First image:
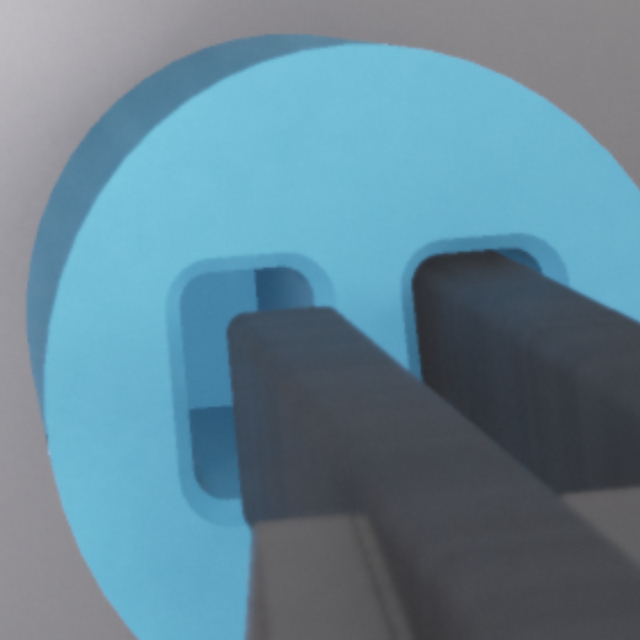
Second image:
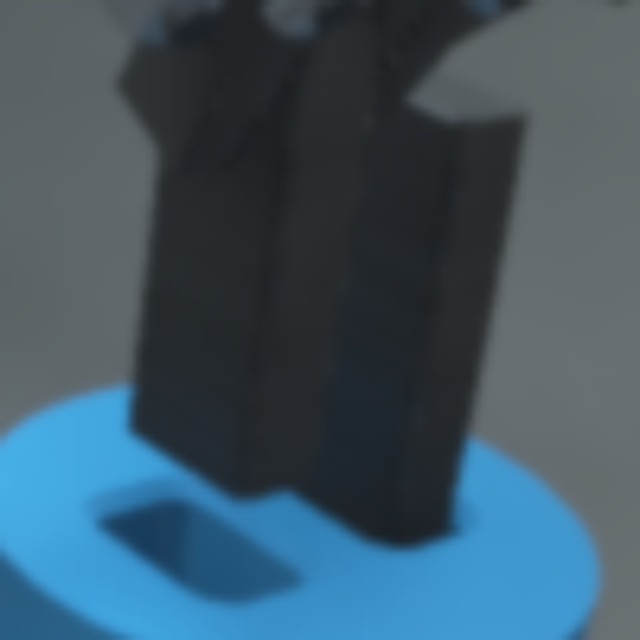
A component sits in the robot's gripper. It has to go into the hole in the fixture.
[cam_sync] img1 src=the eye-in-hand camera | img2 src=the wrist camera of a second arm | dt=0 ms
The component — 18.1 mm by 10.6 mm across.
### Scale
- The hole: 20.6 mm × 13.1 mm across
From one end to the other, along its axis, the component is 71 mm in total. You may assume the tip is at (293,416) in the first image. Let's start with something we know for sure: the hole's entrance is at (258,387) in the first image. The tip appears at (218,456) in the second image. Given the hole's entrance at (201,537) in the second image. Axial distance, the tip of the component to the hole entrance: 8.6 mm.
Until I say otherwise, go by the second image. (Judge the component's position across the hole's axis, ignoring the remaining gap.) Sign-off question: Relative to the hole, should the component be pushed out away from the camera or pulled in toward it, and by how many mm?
In toward the camera, 0.8 mm
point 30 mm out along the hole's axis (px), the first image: (365,526)
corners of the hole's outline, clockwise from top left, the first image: (180,279), (316,267), (338,497), (199,510)
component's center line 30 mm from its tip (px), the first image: (424,581)
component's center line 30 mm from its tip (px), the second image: (258,165)
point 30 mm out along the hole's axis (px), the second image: (241,254)
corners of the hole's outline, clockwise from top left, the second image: (85,506), (185,479), (320,569), (219,601)
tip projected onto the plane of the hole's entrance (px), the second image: (207,534)
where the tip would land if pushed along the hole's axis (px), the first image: (267,384)
